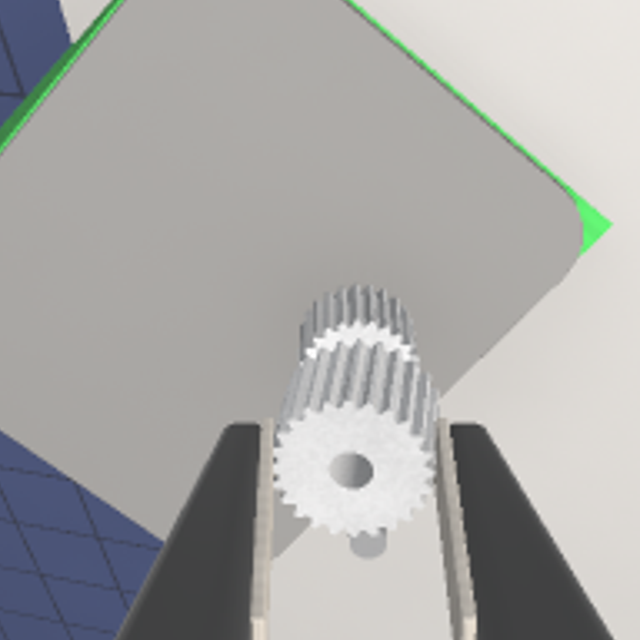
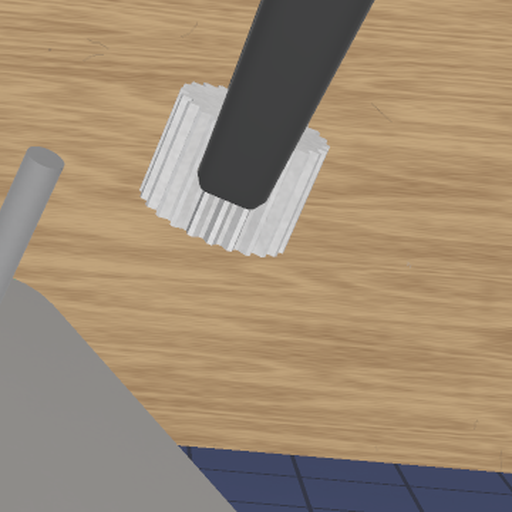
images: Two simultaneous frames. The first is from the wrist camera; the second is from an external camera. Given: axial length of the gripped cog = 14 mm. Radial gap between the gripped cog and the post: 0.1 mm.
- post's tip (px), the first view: (368, 543)
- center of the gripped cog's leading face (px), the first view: (362, 406)
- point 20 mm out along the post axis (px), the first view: (373, 635)
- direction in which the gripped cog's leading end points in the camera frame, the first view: [0.12, -0.51, 0.85]
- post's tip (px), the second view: (45, 157)
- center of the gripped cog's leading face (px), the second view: (212, 218)
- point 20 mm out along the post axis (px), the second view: (107, 22)
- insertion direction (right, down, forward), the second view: [-0.39, 0.82, 0.40]
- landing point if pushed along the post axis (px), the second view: (206, 230)
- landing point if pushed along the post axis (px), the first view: (362, 399)
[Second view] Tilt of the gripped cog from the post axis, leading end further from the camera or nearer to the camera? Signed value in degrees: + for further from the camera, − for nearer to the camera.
-6.8
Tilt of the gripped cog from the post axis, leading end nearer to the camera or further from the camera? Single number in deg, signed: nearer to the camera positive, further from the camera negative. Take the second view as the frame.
6.8
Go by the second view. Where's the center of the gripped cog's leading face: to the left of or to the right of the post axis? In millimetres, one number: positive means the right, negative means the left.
22.3
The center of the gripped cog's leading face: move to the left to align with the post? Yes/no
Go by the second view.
yes
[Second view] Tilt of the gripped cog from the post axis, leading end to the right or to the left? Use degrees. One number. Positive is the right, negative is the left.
3.5
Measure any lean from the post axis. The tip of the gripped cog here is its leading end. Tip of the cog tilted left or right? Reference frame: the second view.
Right
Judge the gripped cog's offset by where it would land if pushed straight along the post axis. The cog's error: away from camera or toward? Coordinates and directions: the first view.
Toward the camera.
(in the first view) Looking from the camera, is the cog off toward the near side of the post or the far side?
Near side
